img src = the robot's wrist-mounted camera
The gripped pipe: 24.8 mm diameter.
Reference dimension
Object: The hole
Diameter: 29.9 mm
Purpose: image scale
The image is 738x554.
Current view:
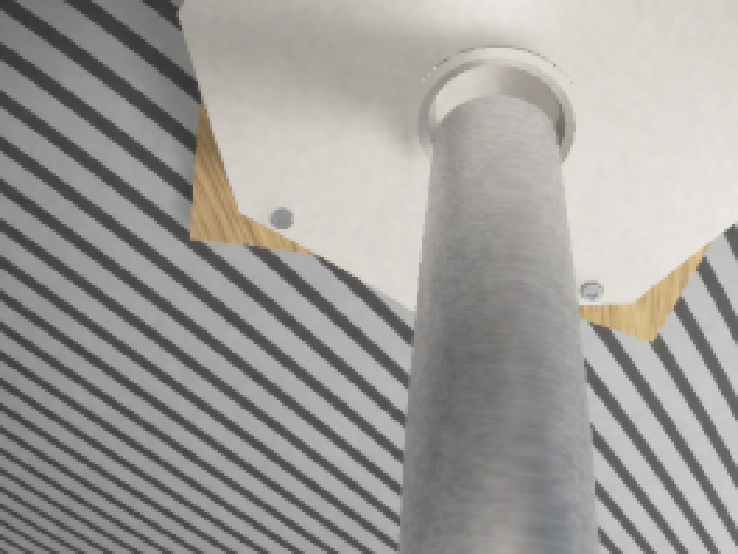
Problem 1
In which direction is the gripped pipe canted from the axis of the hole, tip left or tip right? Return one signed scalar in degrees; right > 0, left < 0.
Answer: -1
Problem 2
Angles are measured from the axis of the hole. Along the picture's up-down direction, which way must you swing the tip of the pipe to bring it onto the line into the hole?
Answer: Downward
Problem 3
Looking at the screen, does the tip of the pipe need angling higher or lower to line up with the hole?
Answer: Lower
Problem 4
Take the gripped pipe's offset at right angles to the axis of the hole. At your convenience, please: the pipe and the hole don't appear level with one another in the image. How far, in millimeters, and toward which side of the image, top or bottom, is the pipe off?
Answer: Toward the bottom, 1.1 mm
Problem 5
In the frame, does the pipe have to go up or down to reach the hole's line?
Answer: It has to go up in the frame.
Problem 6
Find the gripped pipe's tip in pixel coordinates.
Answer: (495,144)
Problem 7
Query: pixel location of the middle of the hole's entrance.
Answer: (496,127)
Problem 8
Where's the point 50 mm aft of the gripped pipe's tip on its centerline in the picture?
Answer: (497,304)
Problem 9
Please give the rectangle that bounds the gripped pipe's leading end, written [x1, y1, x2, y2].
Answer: [434, 95, 557, 190]
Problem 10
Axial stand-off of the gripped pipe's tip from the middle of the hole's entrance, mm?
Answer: Hard to tell from nearly end-on: roughly 3 to 20 mm. A side view would settle it.
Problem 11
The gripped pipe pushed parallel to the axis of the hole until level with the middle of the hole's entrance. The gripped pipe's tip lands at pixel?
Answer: (496,132)
